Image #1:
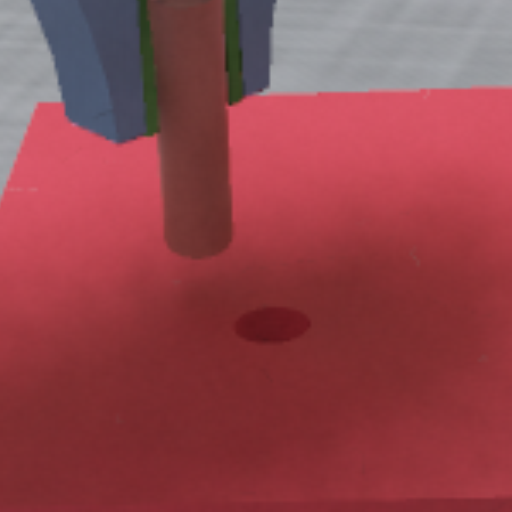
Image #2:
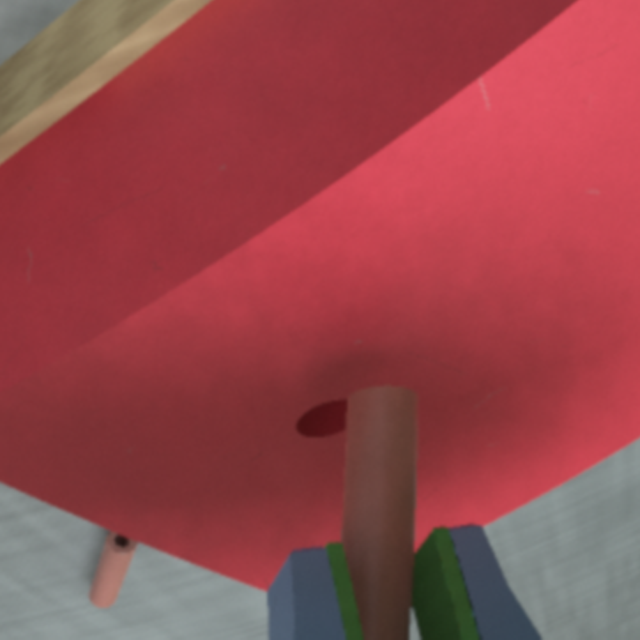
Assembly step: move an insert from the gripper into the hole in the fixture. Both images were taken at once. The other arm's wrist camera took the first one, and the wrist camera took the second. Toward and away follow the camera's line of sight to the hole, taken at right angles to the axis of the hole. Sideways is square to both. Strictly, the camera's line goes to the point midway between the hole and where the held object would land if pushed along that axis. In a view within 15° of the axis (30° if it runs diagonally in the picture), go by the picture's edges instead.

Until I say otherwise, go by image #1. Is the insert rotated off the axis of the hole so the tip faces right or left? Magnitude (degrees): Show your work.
Tip at (198, 234)
20 mm back along its center line: (189, 79)
If it were straight, that would be at (184, 44)
The difference has a component of 3.5 px right
At about 10.71 px/mm, that's 3.5 / 10.71 = 0.3 mm
Its rear end leans asin(0.3 / 20) = 1° that way, so its tip points left
Final answer: left, 1 deg
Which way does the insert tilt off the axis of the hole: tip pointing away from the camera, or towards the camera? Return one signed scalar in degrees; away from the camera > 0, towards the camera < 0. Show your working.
If it were straight, the insert would be seen about 65° from end-on
It's seen about 45° from end-on
Its rear end leans 65 - 45 = 20° towards the camera, so its tip points away from the camera
Final answer: 20
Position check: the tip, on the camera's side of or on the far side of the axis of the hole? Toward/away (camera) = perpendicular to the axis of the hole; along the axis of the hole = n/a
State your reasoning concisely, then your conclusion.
Image #1: tip at (198, 234), hole at (272, 325)
Image #2: tip at (382, 398), hole at (329, 419)
Let g be the gap along the axis, d the offset away from image #1's camera, and s the offset to the right in image #1
s ≈ -6.5 mm
In image #1 it looks 9.4 mm out along the axis: 0.88 g + 0.47 d + 0.01 s = 9.4
In image #2 it looks 5.5 mm across the axis (right is positive): 0.88 d + 0.47 s = 5.5
Solving: g = 5.6 mm, d = 9.7 mm
Final answer: far side
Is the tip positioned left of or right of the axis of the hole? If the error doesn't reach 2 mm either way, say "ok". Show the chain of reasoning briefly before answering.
Tip at (198, 234), hole at (272, 325)
Gap along the axis ≈ 5.5 mm
Pushed straight in, it lands at (202, 283)
Its miss has a component of 66.4 px left
Scale that way ≈ 10.25 px/mm
Offset = 66.4 / 10.25 = 6.5 mm
Final answer: left
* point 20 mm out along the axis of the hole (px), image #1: (260, 132)
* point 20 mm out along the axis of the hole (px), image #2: (370, 585)
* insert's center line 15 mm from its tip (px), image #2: (377, 550)
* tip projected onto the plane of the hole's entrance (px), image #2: (368, 353)
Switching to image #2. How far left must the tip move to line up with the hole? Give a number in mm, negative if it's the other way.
5.8
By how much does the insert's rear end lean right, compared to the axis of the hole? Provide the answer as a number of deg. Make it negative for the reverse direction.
-17
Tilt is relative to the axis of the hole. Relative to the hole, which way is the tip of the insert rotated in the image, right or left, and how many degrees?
Right, 17 degrees
